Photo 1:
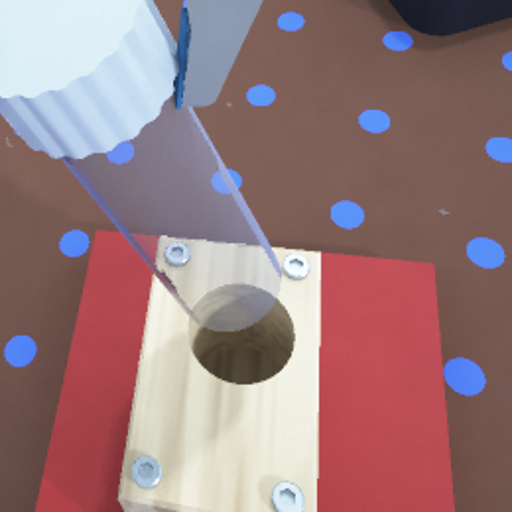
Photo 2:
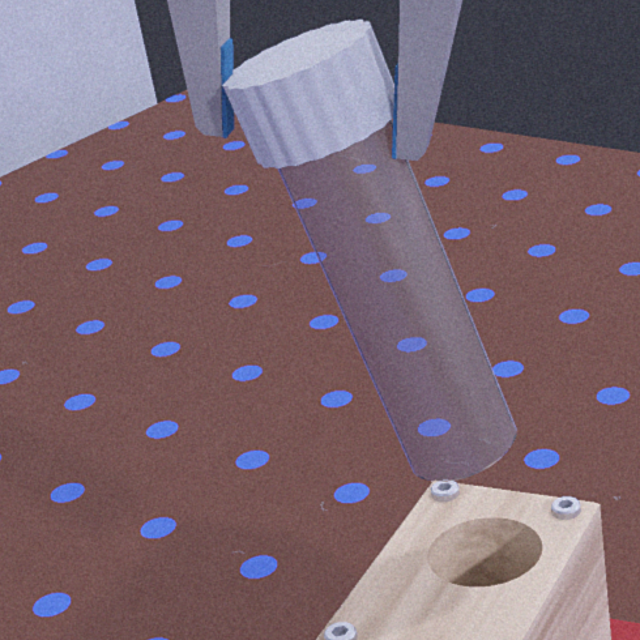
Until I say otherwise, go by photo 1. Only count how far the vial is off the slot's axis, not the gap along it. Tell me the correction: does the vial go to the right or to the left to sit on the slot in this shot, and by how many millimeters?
To the right, 1.3 millimeters

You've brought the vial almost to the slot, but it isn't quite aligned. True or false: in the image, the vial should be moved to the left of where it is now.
False

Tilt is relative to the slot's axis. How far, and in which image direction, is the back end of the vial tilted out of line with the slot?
13.9° to the left

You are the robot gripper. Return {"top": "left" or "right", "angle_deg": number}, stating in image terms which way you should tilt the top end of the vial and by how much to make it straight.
{"top": "right", "angle_deg": 13.9}
